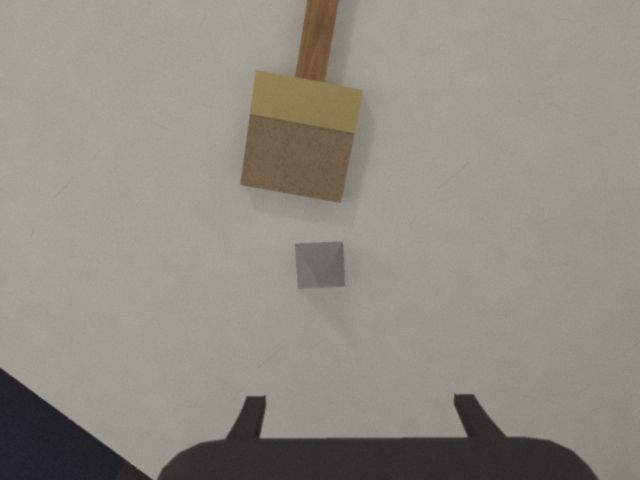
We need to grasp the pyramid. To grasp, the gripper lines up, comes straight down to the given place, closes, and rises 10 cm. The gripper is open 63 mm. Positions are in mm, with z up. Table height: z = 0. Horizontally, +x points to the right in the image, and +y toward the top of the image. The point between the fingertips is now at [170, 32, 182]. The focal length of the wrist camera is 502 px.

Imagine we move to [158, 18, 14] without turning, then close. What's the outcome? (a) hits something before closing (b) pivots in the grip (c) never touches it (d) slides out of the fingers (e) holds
e

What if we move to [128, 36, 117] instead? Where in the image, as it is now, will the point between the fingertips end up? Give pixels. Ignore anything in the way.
[260, 310]

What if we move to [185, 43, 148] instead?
[393, 326]
